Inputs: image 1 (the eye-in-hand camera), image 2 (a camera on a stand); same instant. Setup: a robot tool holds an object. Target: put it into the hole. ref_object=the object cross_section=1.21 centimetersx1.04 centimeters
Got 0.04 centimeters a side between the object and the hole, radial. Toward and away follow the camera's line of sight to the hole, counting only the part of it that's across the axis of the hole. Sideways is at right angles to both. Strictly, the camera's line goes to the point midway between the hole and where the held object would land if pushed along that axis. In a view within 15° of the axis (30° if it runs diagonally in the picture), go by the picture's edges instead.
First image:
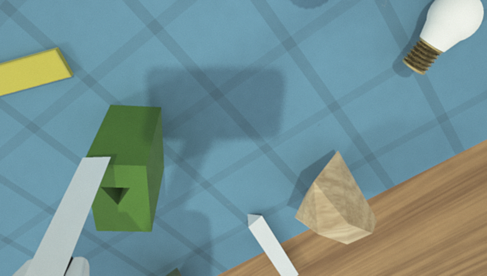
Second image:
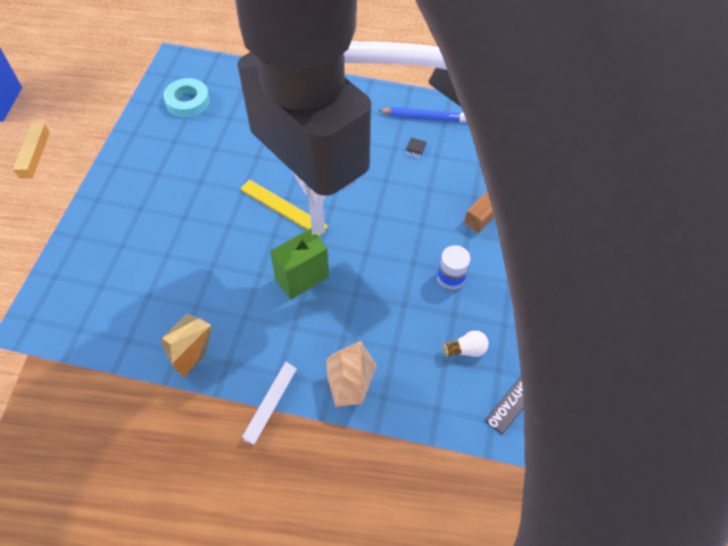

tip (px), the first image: [98, 163]
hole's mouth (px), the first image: [116, 193]
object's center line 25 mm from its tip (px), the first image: [80, 205]
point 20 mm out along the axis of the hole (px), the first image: [105, 225]
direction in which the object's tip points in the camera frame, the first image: [-0.04, -0.58, 0.81]
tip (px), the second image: [317, 230]
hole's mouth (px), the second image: [302, 246]
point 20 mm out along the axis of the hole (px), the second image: [301, 233]
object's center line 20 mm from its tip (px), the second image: [316, 217]
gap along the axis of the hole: 0.3 cm
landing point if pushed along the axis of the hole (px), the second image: [318, 232]
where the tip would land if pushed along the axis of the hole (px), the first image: [100, 159]
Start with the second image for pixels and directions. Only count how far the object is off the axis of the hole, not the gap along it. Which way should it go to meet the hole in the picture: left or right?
Left
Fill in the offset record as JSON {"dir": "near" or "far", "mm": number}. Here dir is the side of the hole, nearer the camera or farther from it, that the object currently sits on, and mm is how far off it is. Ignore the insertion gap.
{"dir": "far", "mm": 14}
